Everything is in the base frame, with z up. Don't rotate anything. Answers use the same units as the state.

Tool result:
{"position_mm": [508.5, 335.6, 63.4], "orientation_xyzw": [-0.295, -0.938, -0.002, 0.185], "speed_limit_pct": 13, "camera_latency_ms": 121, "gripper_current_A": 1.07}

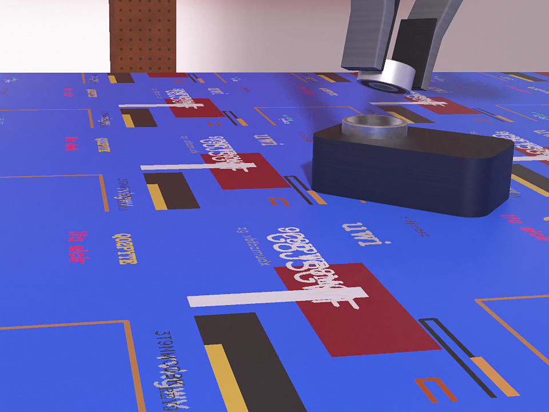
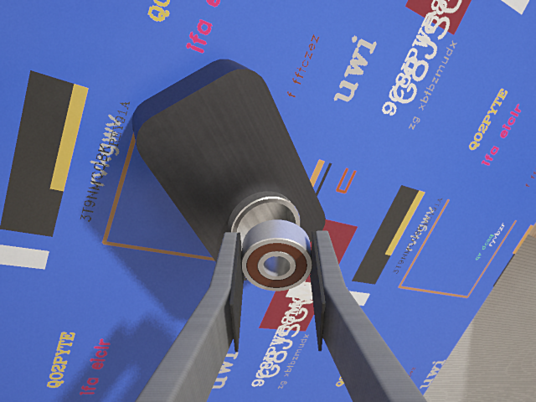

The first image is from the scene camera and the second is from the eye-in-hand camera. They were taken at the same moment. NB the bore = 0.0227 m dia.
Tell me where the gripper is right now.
[508.5, 335.6, 63.4]
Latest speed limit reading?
13%
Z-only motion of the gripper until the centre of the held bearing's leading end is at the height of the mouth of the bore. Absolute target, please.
[508.5, 335.6, 49.6]
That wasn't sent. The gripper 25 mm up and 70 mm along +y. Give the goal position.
[508.5, 405.6, 88.4]
